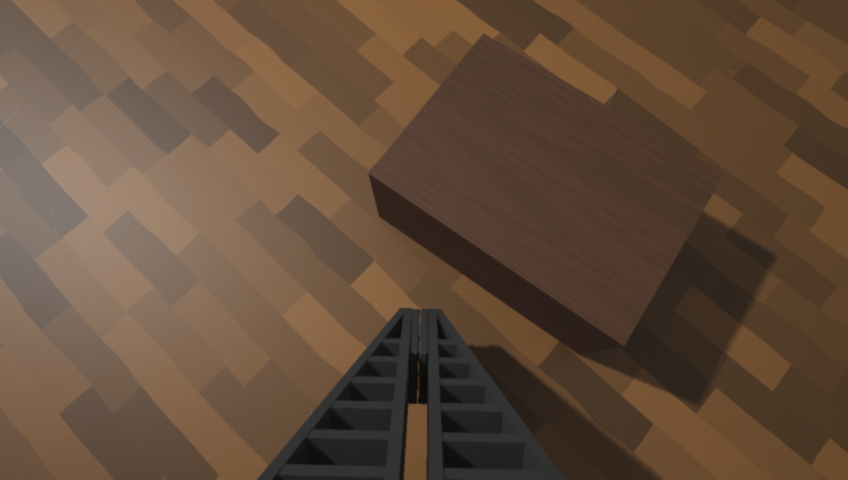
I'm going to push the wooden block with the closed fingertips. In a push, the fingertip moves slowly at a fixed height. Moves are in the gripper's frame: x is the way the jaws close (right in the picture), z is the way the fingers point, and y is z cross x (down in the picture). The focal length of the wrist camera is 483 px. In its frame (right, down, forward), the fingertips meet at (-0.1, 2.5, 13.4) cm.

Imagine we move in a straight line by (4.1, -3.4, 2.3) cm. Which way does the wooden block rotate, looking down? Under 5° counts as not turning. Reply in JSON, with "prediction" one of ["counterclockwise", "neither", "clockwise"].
{"prediction": "counterclockwise"}
